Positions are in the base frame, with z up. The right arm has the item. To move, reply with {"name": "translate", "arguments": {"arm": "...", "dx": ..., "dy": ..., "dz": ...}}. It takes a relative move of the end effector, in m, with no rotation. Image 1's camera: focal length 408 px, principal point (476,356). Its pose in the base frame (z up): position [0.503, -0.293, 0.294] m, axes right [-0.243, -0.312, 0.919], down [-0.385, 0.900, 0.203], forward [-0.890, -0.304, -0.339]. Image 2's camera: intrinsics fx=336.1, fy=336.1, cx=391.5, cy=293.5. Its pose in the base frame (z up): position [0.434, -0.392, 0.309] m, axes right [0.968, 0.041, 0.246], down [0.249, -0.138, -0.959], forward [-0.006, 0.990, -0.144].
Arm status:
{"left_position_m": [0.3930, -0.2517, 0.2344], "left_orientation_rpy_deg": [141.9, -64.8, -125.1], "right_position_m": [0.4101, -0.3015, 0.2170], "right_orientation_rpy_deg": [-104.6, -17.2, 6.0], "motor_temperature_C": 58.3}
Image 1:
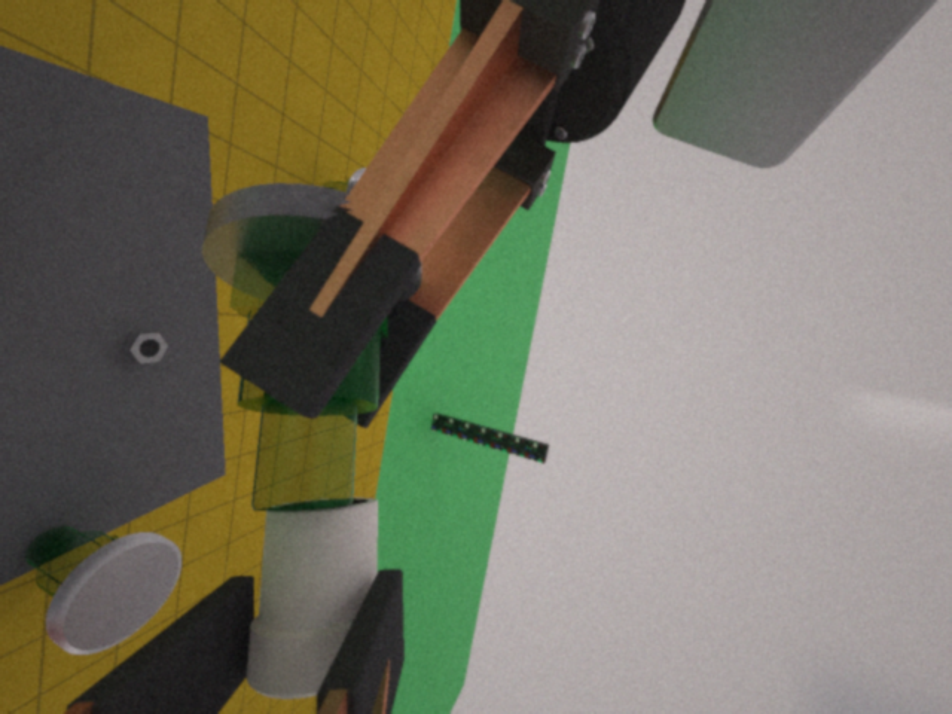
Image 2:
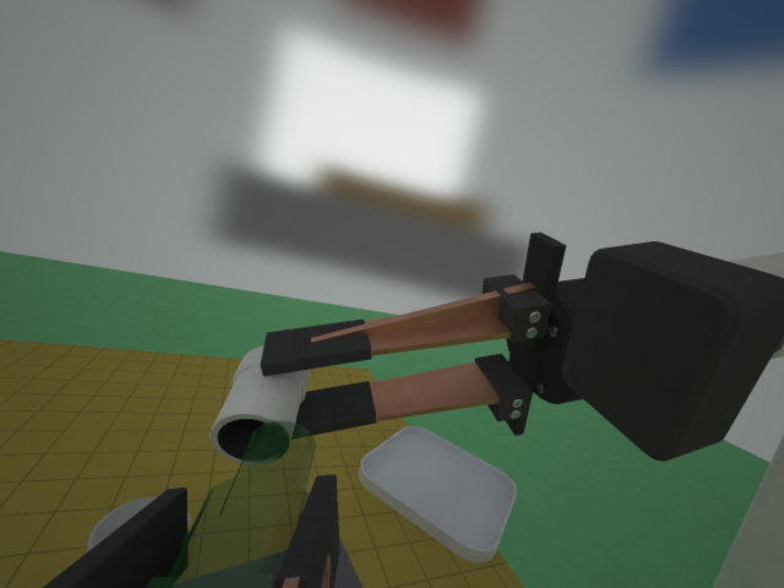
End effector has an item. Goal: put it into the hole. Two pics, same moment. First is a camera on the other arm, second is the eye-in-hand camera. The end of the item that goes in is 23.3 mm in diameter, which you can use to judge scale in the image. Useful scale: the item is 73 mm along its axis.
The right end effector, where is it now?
[0.4101, -0.3015, 0.2170]
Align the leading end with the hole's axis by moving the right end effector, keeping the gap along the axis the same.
{"name": "translate", "arguments": {"arm": "right", "dx": -0.0122, "dy": -0.0013, "dz": -0.0031}}
